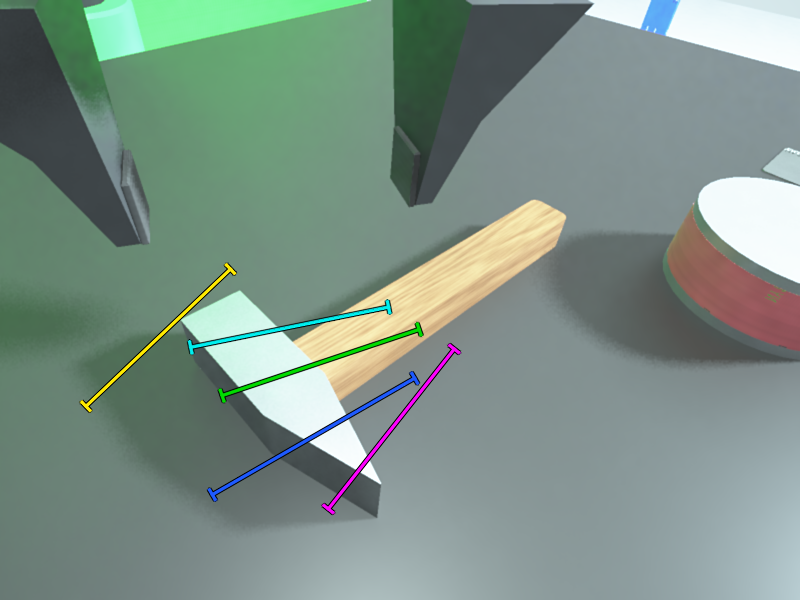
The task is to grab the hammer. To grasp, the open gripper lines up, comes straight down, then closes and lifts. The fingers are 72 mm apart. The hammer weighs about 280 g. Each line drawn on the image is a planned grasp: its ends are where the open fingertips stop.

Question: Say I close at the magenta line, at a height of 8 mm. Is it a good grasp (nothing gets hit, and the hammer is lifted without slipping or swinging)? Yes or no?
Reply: Yes
